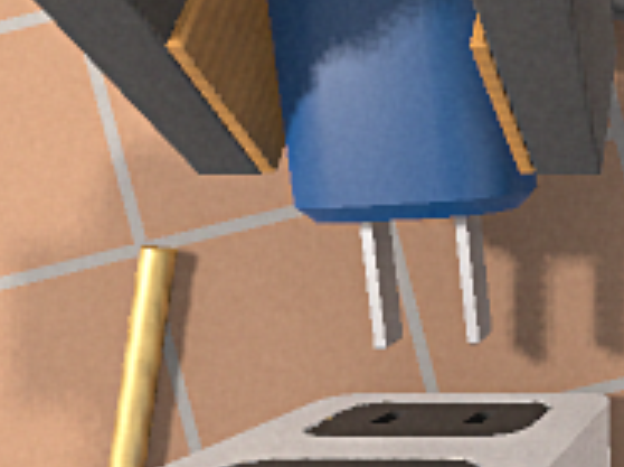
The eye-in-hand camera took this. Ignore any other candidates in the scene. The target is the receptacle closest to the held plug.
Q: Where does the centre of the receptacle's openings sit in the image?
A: x=434, y=417
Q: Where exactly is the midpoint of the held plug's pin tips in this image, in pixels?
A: x=435, y=342
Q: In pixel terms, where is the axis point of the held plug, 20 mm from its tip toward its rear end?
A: x=419, y=199
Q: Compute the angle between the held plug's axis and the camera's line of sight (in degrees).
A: 77
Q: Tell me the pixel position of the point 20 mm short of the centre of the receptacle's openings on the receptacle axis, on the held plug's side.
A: x=432, y=274
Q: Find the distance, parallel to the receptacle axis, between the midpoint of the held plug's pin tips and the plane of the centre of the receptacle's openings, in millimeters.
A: 10.6 mm
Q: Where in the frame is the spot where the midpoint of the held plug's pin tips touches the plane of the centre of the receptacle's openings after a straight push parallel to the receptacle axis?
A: x=436, y=417
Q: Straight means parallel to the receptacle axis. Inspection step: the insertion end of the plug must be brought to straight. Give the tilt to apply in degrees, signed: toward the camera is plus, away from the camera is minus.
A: 5°
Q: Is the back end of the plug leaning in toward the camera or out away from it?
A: toward
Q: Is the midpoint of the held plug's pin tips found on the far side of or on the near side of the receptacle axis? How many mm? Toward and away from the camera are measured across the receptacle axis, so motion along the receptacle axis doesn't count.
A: Hard to tell from this view: probably between 7.0 mm to the near side and 3.0 mm to the far side. I'd look again from closer, or from another side.
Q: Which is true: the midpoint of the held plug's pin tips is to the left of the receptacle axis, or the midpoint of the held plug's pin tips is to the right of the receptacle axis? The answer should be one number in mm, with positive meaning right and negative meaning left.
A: +0.2
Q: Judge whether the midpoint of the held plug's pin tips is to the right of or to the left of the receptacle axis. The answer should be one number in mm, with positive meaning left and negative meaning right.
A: -0.2
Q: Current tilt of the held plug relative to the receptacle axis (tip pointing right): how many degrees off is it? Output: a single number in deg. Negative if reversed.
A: +5
